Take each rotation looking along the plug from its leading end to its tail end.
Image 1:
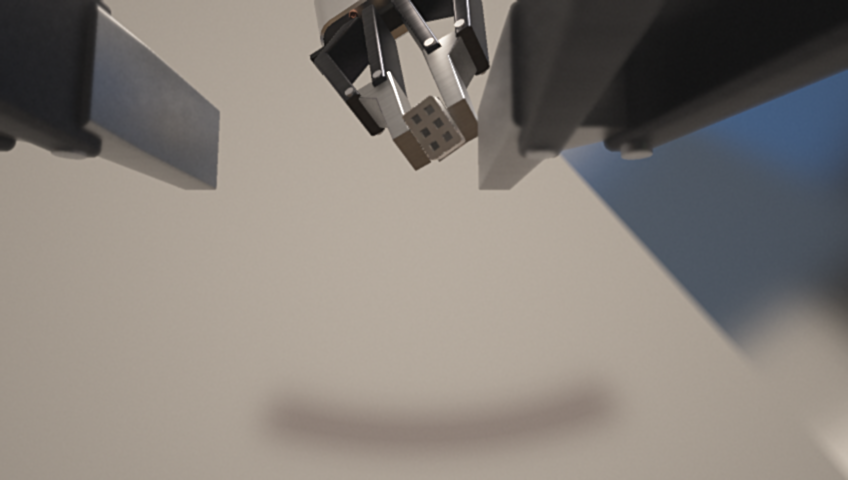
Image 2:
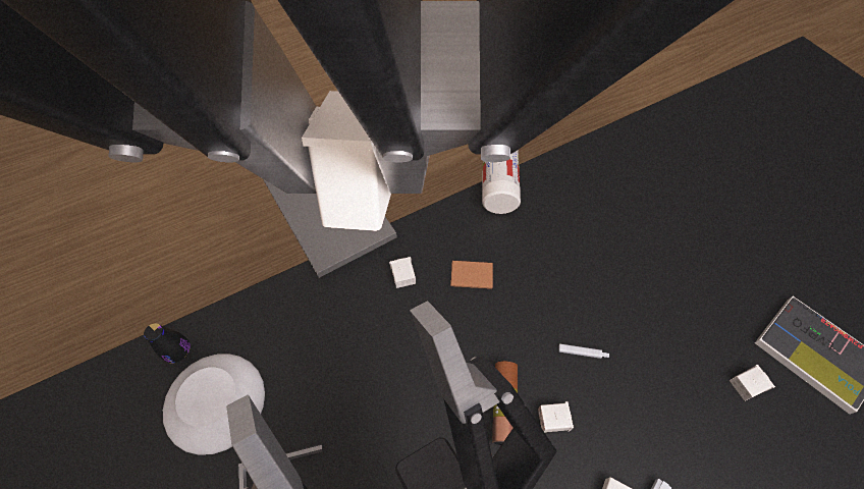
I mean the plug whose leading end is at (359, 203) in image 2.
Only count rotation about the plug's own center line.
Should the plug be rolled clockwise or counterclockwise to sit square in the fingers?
Clockwise
